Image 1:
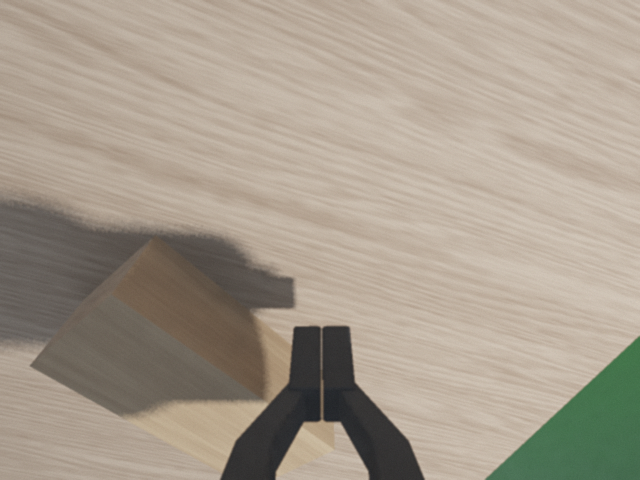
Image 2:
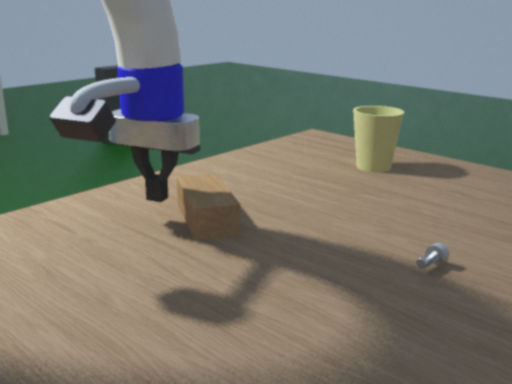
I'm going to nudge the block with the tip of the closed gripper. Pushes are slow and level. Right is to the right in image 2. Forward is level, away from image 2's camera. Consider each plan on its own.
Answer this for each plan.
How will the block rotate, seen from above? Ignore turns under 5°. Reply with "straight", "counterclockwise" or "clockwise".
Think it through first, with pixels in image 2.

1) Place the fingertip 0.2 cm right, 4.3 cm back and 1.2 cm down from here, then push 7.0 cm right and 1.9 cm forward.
Center of mass: (206, 204)
Path: (153, 225) to (224, 219)
Looking along the push, its line passes 3.5 cm right of the center of mass.
Pushing on the right turns it counterclockwise.
Answer: counterclockwise

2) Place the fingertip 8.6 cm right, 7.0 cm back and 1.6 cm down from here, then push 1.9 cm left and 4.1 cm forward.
Center of mass: (206, 204)
Path: (236, 241) to (219, 224)
The line of the push goes through the center of mass.
That leaves almost no lever to turn it.
Answer: straight

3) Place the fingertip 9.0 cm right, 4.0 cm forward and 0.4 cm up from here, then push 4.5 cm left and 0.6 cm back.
Center of mass: (206, 204)
Path: (242, 184) to (202, 185)
Looking along the push, its line passes 2.9 cm right of the center of mass.
Pushing on the right turns it counterclockwise.
Answer: counterclockwise
